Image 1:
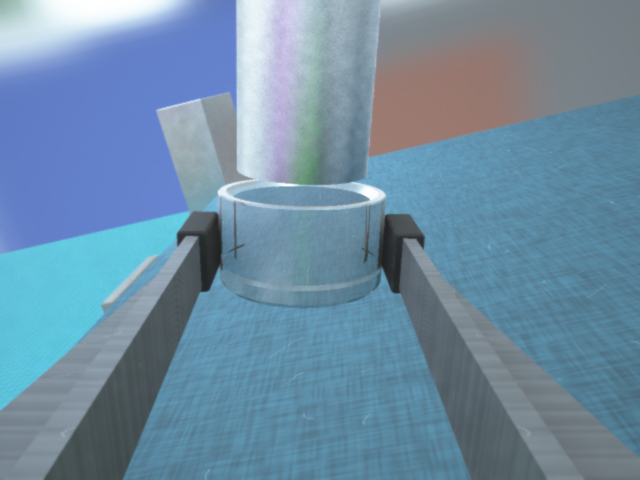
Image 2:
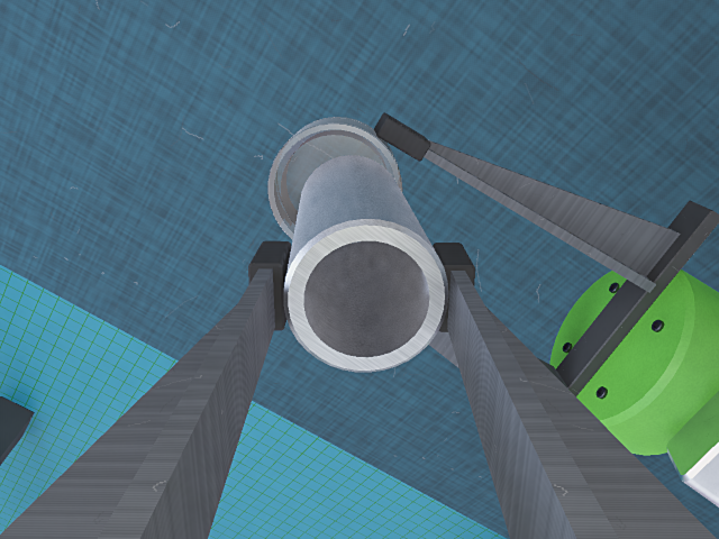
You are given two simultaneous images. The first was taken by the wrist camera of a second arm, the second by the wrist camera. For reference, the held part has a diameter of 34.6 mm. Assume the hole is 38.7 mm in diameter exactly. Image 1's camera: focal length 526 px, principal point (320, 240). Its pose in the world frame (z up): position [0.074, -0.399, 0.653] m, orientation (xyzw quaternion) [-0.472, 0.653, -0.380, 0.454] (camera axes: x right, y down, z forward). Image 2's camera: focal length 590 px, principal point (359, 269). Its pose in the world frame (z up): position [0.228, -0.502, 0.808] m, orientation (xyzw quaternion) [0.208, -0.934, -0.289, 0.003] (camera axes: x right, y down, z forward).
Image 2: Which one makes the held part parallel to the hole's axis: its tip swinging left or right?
right
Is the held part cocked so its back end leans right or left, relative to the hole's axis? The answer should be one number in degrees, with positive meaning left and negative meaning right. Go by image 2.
-3
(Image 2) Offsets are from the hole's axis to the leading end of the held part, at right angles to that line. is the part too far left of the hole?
no
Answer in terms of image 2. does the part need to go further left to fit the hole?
yes
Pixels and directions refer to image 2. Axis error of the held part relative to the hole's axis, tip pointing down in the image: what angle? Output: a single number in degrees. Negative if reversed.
-1
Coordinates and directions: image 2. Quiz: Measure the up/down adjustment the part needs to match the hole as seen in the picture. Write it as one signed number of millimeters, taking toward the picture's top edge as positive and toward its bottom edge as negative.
+4 mm
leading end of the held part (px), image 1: (302, 170)
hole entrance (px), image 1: (302, 190)
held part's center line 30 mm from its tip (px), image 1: (306, 51)
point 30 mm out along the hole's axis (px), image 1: (304, 79)
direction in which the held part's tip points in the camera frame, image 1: [-0.05, 0.94, 0.32]
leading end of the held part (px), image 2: (351, 206)
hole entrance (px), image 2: (335, 191)
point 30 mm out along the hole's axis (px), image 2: (330, 211)
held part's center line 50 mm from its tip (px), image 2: (358, 251)
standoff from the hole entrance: 7 mm
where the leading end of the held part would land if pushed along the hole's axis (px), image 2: (351, 202)
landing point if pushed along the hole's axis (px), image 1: (301, 195)
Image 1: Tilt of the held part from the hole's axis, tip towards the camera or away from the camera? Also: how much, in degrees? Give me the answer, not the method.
away, 3°
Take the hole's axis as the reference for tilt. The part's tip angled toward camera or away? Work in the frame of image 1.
away
